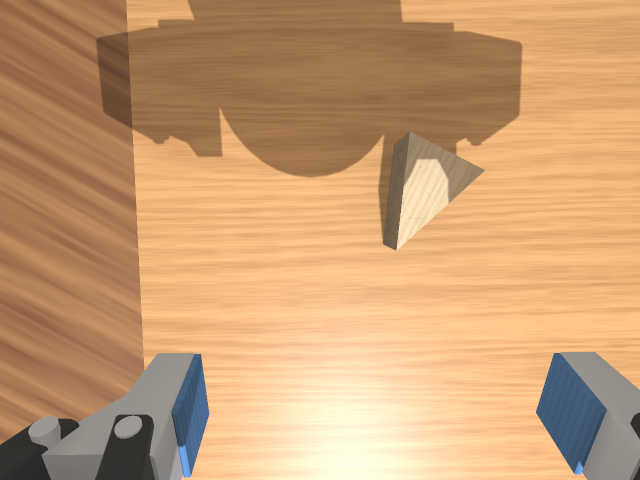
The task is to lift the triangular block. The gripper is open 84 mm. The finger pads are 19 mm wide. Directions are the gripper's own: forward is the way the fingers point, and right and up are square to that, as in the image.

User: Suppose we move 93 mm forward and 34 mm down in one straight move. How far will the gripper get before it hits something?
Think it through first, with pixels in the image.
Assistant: Path of the gripper's tip: (375, 383) to (345, 297)
Height above the table: 97 mm to -2 mm
After 95 mm, a finger hits the table at (434, 316).
Answer: About 95 mm
